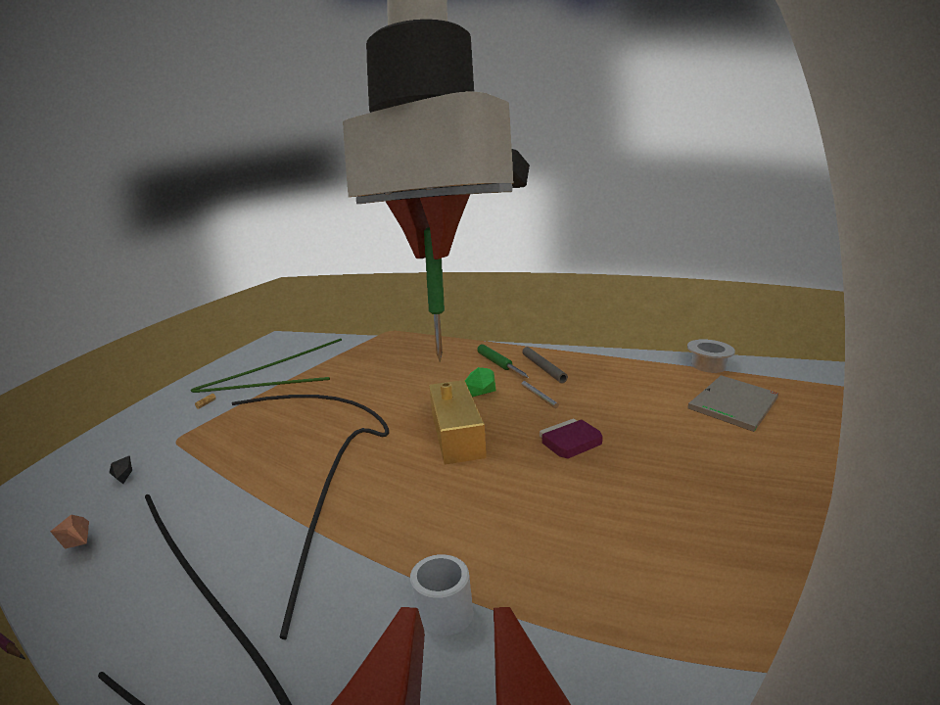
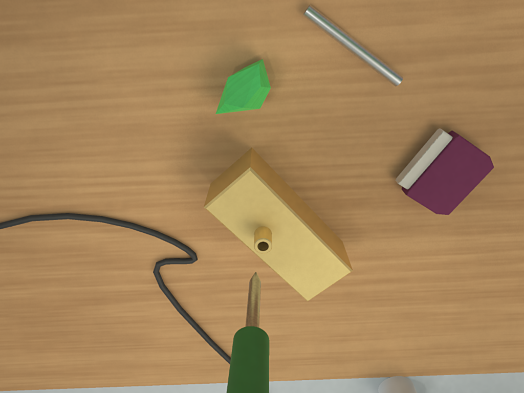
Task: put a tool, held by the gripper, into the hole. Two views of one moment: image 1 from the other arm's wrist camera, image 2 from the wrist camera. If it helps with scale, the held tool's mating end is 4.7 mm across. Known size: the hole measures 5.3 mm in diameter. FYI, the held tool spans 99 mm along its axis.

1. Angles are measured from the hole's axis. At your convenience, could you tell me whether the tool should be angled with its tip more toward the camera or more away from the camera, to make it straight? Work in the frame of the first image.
Away

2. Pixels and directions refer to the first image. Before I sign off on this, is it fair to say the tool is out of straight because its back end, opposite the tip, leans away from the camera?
Yes

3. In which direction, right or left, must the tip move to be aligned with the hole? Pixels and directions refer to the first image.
right

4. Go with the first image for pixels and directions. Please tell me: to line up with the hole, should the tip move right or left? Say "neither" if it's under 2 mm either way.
right

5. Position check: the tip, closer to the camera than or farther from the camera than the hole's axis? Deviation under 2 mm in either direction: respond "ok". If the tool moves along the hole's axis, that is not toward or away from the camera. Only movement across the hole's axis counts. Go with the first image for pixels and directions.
ok

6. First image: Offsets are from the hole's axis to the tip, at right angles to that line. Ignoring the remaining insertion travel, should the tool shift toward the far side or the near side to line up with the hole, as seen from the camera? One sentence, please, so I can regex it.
It should shift toward the near side.

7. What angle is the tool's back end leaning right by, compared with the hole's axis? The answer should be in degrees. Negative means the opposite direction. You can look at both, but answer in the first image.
+1

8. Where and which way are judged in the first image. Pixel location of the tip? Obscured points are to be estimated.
(439, 362)

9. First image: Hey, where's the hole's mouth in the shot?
(445, 384)

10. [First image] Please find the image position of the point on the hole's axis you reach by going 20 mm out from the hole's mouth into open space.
(443, 360)

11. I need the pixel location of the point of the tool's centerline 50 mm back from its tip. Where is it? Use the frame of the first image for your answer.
(435, 295)

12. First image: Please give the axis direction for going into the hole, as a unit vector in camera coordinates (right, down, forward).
[0.06, 0.94, 0.35]

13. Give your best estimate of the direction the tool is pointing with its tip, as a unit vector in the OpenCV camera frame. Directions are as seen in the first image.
[0.04, 0.96, 0.28]

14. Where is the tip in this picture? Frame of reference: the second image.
(255, 272)

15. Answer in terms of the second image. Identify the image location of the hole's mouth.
(263, 246)

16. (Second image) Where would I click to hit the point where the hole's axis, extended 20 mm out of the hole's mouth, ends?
(263, 273)

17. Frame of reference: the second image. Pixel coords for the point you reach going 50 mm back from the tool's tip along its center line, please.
(249, 367)

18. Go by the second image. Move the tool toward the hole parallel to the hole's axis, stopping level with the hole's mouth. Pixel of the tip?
(256, 248)

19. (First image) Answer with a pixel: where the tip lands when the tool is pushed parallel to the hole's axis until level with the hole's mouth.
(441, 384)

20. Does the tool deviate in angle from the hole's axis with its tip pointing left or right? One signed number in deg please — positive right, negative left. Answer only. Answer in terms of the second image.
+1

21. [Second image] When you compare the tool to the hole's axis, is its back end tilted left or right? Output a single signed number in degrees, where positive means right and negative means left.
-1
